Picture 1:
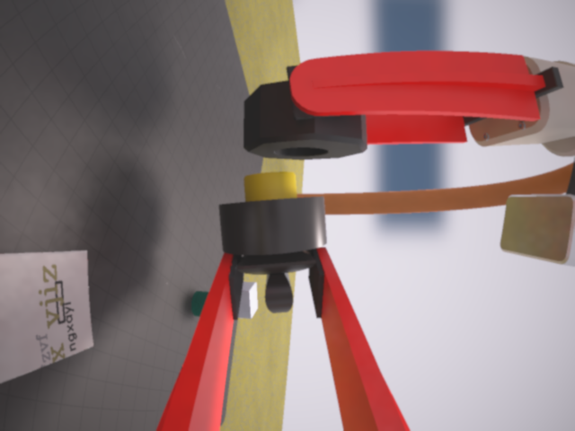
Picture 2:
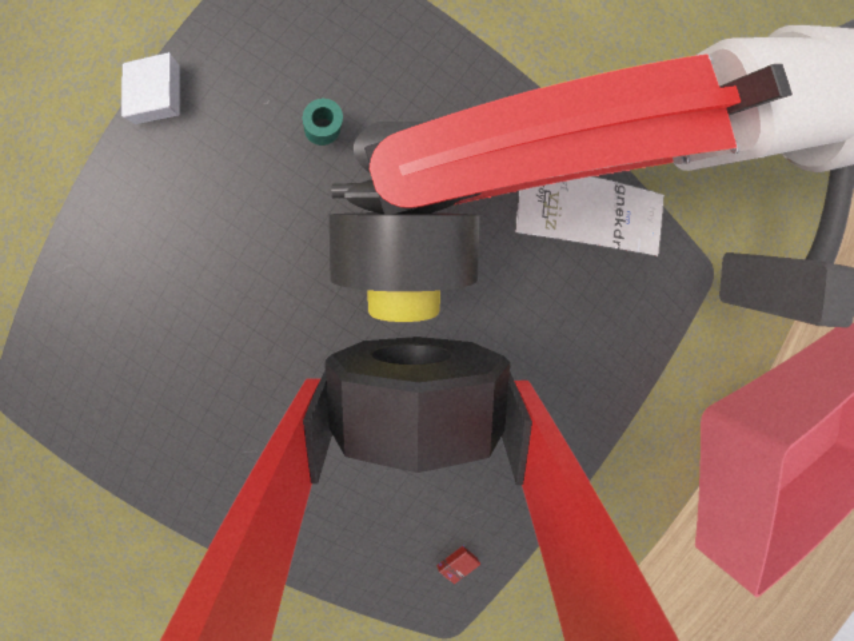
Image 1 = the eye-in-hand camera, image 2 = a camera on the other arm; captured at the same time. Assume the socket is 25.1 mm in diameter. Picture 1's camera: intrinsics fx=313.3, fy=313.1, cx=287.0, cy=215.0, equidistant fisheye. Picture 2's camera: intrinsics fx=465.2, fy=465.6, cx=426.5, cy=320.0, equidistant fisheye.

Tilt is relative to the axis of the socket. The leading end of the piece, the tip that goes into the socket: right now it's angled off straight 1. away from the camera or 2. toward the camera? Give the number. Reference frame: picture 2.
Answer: 1
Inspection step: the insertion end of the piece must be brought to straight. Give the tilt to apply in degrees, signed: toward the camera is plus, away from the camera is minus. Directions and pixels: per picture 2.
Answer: 4°
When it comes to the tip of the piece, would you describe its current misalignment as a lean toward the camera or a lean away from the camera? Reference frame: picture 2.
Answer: Away
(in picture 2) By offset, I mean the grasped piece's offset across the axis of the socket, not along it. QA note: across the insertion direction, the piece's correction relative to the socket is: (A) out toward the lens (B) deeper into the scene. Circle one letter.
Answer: A
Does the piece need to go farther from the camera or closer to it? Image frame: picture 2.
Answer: Closer to the camera, by 15 mm.
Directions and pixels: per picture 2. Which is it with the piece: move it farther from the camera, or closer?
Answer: Move it closer to the camera, 15 mm.
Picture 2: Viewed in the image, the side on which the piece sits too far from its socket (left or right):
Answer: Left
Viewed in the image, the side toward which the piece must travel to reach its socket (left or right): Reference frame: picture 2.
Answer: Right
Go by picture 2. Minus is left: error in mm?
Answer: -2 mm
